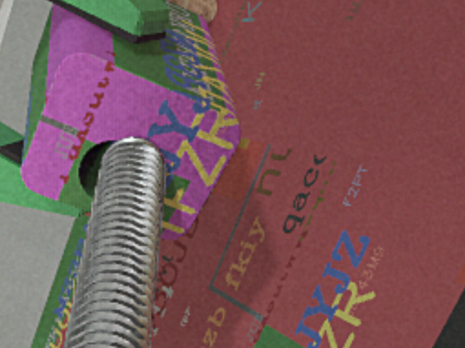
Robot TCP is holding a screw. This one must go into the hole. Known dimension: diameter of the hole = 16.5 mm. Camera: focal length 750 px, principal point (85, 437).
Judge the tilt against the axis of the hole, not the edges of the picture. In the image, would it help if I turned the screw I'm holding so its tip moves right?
No
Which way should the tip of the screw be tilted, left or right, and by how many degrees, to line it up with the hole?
Left, 7 degrees
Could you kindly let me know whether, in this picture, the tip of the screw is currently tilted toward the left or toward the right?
The tip is tilted toward the right.
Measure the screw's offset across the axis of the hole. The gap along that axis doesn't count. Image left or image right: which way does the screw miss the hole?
Image right
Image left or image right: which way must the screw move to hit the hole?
Image left
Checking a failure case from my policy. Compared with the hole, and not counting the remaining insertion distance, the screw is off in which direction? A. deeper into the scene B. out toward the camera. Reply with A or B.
B
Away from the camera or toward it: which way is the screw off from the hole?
toward
